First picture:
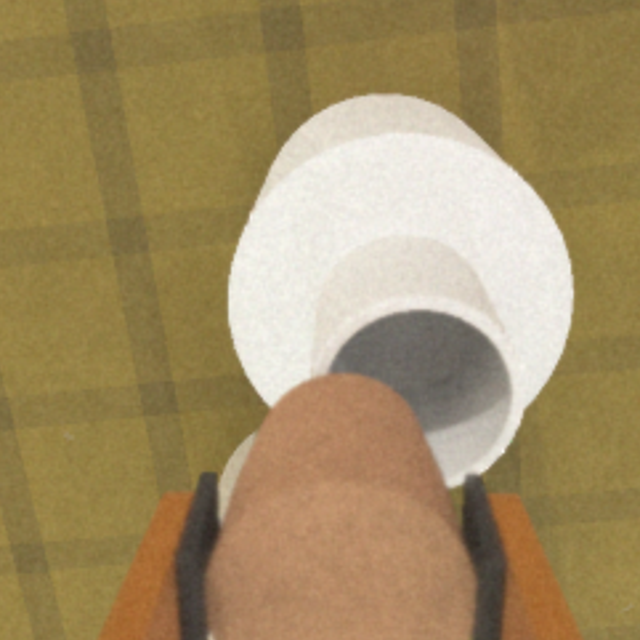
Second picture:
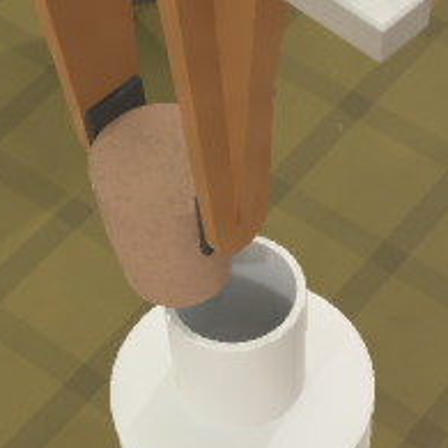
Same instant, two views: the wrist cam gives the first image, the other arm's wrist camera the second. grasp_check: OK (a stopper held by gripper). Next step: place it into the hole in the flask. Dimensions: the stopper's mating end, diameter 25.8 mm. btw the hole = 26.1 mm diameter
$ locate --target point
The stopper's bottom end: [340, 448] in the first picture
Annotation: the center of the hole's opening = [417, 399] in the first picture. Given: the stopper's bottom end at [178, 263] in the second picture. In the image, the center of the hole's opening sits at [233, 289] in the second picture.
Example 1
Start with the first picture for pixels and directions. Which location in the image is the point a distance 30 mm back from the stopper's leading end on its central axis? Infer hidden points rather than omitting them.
[340, 593]
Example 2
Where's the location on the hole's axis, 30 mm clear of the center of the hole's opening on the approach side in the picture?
[441, 523]
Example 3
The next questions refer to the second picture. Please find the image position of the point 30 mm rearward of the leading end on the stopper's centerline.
[163, 164]
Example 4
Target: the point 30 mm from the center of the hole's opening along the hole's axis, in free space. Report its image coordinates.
[225, 195]
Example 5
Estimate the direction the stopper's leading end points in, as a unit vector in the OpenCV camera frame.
[0.02, 0.48, 0.88]
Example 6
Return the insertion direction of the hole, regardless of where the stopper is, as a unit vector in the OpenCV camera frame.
[0.02, 0.48, 0.88]
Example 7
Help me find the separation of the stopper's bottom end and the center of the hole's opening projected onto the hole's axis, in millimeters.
4.6 mm
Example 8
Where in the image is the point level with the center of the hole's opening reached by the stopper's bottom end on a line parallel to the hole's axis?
[180, 276]
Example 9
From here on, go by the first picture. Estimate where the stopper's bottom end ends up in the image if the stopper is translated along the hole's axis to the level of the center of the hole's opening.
[340, 432]
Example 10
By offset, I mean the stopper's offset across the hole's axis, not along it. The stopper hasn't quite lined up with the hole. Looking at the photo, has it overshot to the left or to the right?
It has overshot to the left.
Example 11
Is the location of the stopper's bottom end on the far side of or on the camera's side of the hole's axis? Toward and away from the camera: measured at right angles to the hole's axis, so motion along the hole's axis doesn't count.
far side
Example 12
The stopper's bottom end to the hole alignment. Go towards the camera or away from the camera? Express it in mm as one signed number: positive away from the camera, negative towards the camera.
-4.2
